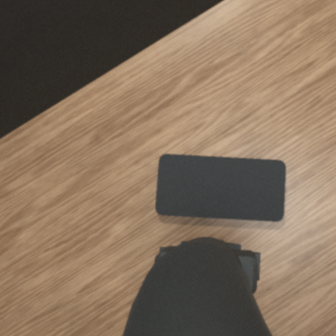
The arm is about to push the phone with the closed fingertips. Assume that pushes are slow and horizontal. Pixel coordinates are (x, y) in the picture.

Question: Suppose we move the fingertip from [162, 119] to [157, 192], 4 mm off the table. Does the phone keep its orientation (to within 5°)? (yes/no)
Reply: no
